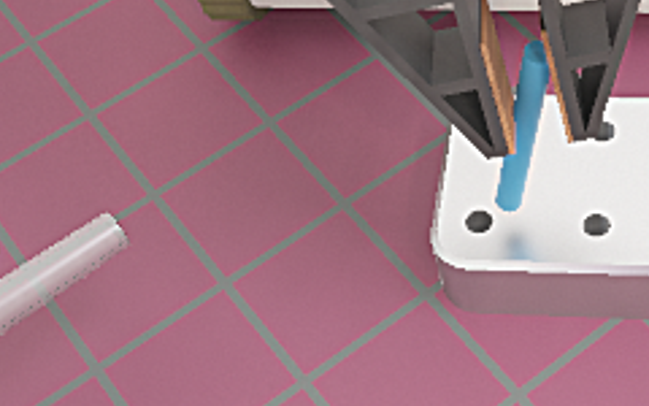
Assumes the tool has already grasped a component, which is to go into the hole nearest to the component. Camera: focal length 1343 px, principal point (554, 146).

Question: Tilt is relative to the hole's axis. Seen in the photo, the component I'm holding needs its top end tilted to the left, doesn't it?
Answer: Yes
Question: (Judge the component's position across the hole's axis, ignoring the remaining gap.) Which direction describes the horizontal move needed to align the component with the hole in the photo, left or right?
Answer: Left
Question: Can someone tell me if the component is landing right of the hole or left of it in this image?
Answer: It's landing right of it.
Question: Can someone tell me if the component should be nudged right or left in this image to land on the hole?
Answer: It should be nudged left.
